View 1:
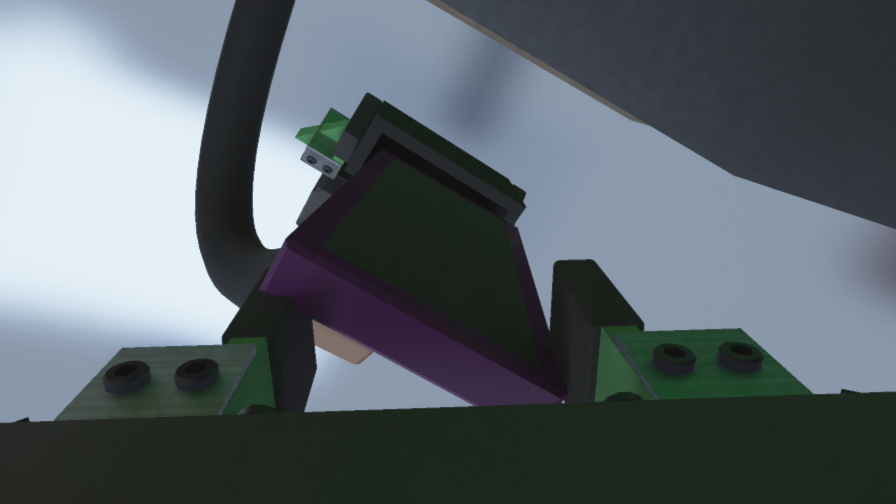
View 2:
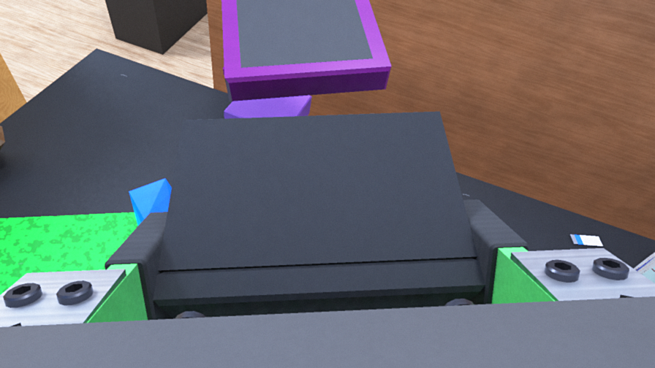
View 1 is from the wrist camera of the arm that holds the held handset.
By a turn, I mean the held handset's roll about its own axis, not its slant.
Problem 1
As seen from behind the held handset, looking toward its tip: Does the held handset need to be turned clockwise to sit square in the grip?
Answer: no
